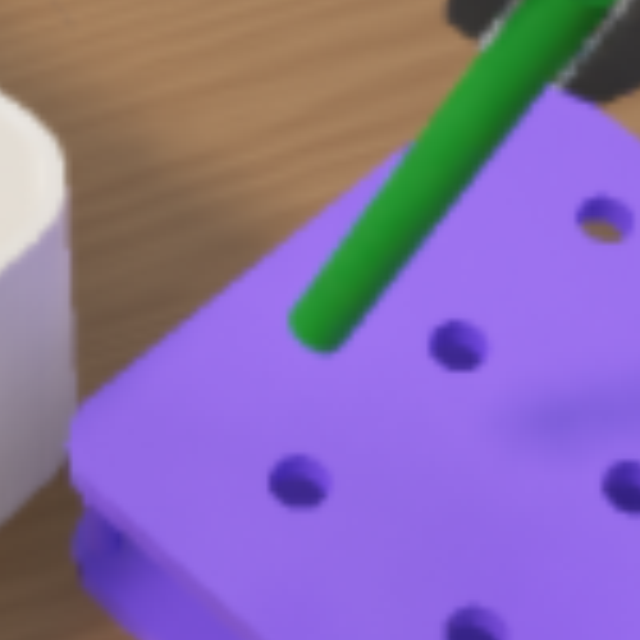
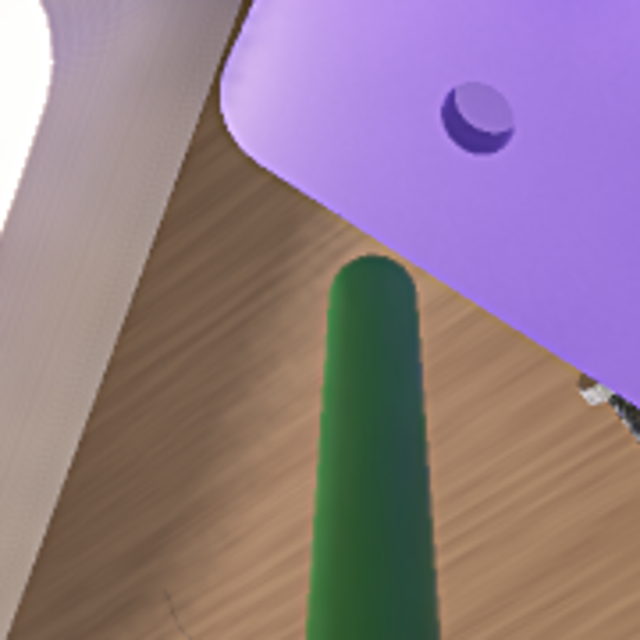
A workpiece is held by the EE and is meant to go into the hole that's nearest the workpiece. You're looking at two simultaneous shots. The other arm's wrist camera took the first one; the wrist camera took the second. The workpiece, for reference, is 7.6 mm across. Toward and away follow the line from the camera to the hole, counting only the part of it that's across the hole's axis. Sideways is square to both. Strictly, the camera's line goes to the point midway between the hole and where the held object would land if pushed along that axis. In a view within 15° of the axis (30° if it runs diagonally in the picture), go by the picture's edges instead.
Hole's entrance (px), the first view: (300, 482)
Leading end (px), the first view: (317, 326)
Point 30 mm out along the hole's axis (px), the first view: (315, 353)
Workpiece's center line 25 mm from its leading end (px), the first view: (411, 204)
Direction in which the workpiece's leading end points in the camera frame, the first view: [-0.38, 0.46, 0.80]
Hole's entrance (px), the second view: (477, 118)
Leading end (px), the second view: (373, 299)
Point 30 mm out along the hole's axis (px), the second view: (393, 266)
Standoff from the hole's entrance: 35 mm
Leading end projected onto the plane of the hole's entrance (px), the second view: (477, 117)
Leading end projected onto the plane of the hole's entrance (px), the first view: (300, 481)

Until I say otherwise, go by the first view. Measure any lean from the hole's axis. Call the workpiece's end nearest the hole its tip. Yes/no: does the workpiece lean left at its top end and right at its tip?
no

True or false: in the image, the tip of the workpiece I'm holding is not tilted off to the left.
False

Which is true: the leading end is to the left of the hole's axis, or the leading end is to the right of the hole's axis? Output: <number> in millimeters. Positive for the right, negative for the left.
0

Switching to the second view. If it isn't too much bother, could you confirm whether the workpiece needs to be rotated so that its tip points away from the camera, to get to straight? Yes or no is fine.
No

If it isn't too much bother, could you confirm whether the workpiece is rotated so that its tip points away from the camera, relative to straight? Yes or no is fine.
Yes
